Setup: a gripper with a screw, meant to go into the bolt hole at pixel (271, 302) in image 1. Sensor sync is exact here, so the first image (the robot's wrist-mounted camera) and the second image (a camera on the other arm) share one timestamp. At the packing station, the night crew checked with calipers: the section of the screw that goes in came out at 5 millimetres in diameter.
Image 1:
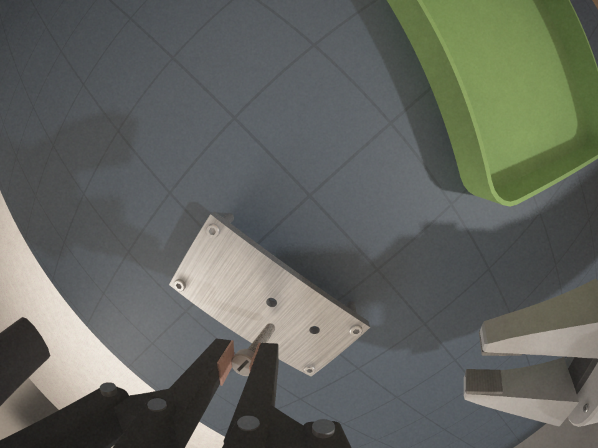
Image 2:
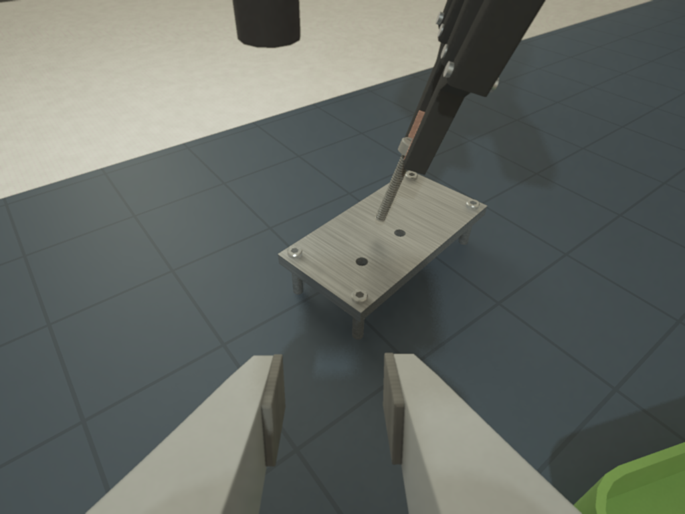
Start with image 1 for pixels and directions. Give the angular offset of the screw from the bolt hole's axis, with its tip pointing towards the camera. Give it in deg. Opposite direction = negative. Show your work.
Tip at (270, 327)
30 mm back along its center line: (251, 354)
If it were straight, that would be at (259, 371)
The difference has a component of 11.9 px nearer to the camera
At about 1.62 px/mm, that's 11.9 / 1.62 = 7.3 mm
Its rear end leans asin(7.3 / 30) = 14° that way, so its tip points further from the camera
=> -14
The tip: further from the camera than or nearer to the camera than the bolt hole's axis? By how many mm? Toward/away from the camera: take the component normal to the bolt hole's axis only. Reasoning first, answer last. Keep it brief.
Image 1: tip at (270, 327), bolt hole at (271, 302)
Image 2: tip at (379, 219), bolt hole at (399, 233)
Let g be the gap along the axis, d the offset away from image 1's camera, and s the offset to the right in image 1
s ≈ 2.9 mm
In image 1 it looks 12.3 mm out along the axis: 0.56 g + 0.83 d - 0.02 s = 12.3
In image 2 it looks 5.4 mm out along the axis: 0.78 g + 0.12 d - 0.62 s = 5.4
Solving: g = 7.7 mm, d = 9.7 mm
=> 9.7 mm further
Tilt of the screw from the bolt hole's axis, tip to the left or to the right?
Right
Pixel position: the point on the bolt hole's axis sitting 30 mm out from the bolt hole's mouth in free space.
(260, 341)
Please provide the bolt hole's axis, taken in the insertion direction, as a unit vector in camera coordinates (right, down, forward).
[0.06, -0.26, 0.96]
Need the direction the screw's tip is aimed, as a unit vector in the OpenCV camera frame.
[0.15, 0.02, 0.99]
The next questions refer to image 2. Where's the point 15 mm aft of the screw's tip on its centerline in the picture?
(391, 192)
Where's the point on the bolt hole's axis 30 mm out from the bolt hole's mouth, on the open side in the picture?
(406, 179)
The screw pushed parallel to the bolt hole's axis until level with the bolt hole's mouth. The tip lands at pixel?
(378, 231)
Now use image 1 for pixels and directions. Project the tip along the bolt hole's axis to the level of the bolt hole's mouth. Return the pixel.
(273, 318)
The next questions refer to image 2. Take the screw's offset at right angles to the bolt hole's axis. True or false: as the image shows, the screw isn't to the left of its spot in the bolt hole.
False
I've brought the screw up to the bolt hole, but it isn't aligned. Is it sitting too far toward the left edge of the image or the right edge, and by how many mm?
The left edge, 10.0 mm
